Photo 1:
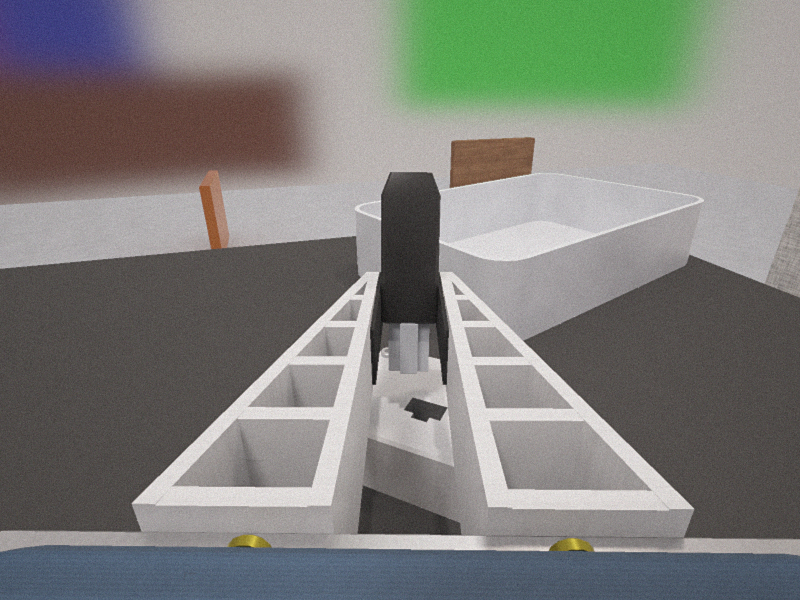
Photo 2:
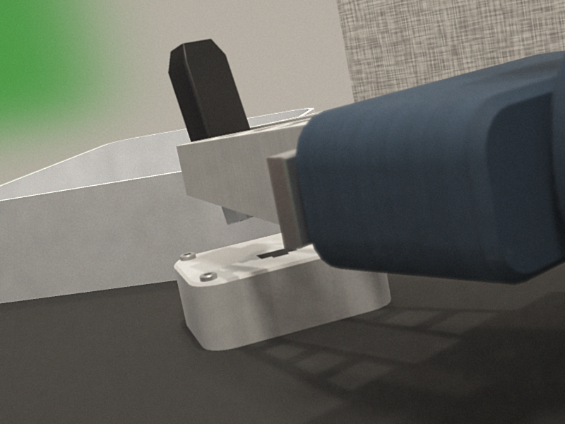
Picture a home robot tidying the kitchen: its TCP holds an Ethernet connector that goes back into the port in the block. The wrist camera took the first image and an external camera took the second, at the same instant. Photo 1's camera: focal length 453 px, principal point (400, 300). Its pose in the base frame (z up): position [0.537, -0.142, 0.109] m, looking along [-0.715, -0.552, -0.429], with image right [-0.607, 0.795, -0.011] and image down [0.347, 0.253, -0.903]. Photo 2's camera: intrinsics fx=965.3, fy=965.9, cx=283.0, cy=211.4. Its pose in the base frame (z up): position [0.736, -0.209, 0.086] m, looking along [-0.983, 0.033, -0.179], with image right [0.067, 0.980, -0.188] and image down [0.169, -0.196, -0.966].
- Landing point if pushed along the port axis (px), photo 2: (255, 256)
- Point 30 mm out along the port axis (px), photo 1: (427, 321)
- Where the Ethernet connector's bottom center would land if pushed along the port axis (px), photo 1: (408, 400)
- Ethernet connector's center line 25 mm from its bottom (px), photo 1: (409, 285)
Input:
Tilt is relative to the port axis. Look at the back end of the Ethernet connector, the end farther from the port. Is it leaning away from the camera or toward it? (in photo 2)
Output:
Away
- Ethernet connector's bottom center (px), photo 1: (408, 367)
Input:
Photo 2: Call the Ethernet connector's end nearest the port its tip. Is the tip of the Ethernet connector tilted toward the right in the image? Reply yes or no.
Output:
yes
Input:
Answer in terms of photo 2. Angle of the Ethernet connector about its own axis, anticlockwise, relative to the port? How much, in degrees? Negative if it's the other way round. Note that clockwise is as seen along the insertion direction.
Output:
24
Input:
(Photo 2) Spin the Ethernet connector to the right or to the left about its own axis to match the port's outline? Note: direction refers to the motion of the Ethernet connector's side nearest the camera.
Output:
Left
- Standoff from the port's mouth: 12.2 mm
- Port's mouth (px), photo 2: (276, 252)
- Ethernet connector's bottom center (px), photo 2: (248, 218)
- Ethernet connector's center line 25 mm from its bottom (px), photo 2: (222, 141)
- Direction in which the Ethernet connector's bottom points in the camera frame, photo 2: [0.31, 0.95, -0.01]
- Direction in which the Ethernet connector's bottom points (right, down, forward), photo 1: [-0.01, 0.98, 0.22]
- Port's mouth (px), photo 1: (425, 408)
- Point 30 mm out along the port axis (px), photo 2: (258, 157)
